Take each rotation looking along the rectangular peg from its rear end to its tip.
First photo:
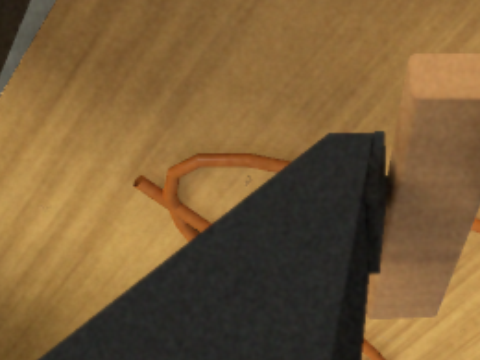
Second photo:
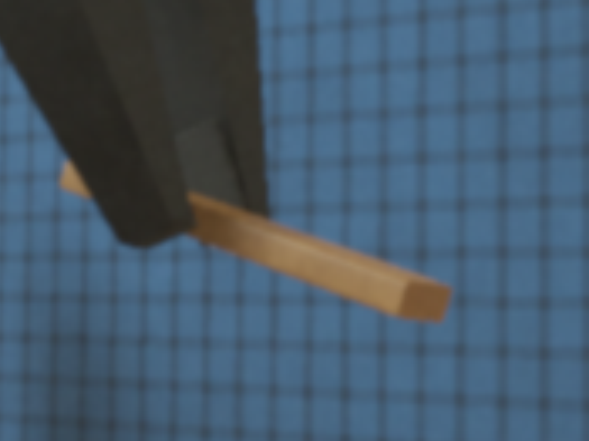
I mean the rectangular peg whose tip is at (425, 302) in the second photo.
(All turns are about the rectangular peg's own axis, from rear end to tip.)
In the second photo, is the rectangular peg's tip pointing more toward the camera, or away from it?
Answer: toward
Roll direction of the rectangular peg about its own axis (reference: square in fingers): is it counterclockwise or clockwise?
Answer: counterclockwise
